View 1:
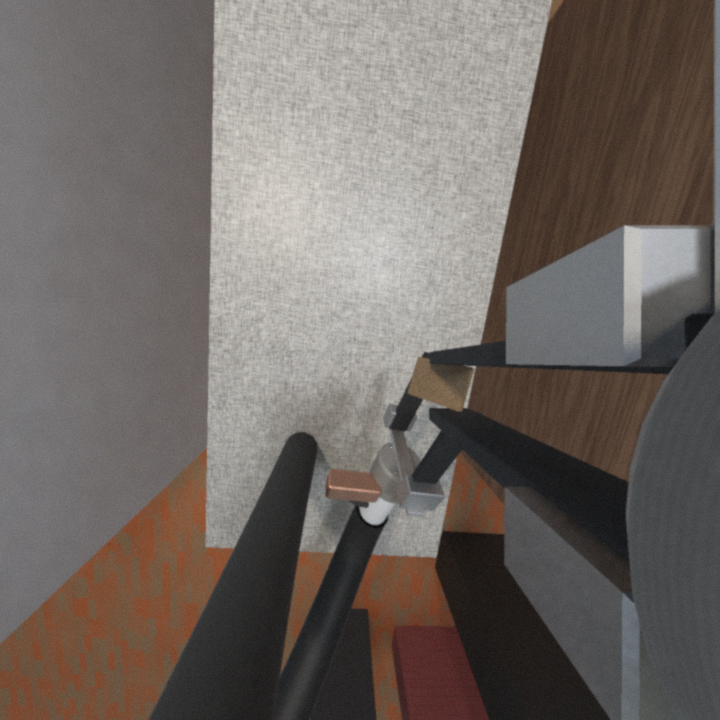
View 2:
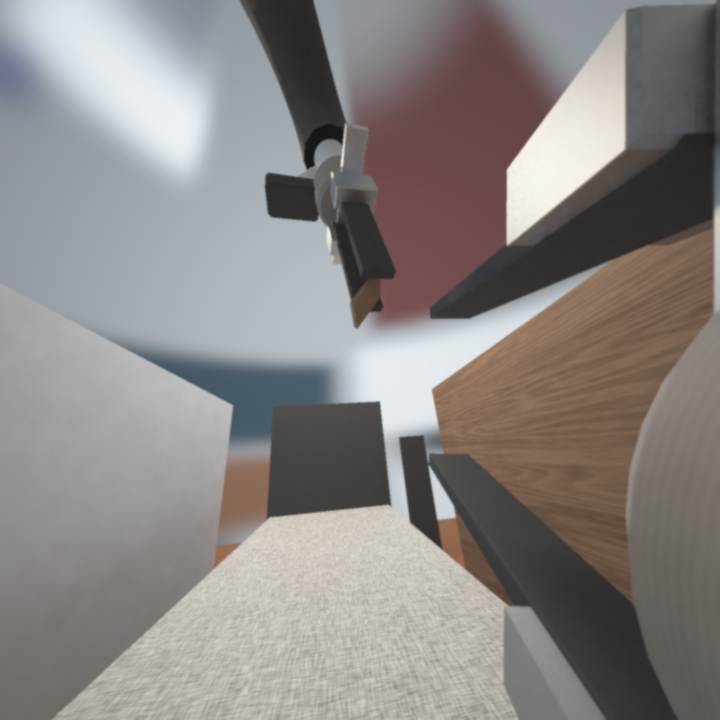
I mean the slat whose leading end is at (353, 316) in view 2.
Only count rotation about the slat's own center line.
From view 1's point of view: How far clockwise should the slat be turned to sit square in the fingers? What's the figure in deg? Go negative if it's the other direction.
-13
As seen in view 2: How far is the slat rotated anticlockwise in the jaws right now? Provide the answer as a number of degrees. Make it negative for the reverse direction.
13
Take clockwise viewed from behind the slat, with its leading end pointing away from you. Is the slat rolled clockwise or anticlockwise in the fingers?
Clockwise
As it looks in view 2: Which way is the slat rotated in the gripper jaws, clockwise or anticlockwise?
Anticlockwise
